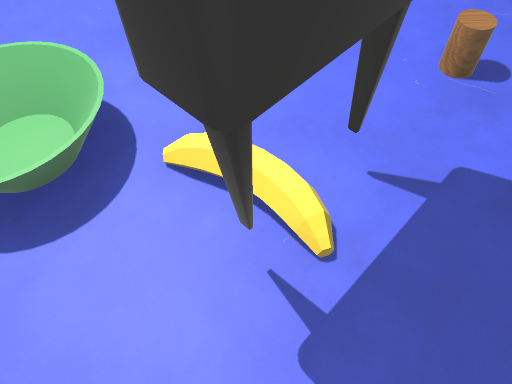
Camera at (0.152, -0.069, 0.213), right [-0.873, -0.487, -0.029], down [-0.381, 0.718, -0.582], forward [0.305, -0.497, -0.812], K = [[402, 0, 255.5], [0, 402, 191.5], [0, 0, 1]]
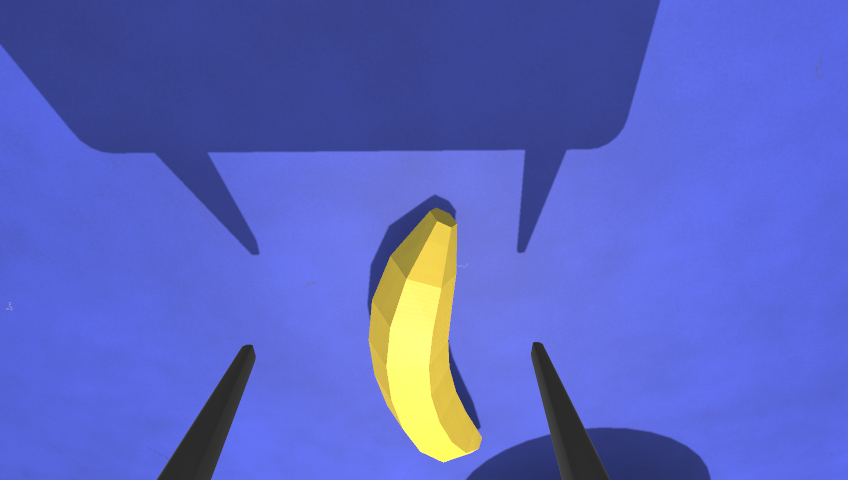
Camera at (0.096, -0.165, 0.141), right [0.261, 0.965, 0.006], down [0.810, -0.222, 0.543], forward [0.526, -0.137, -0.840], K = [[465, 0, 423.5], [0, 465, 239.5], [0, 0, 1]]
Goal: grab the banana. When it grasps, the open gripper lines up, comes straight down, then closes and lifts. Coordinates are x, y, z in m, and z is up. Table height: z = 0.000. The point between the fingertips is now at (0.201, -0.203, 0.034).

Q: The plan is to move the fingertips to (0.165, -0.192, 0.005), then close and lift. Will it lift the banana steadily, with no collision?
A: No

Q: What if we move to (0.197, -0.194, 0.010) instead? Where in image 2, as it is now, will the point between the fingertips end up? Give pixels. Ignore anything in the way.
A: (416, 289)
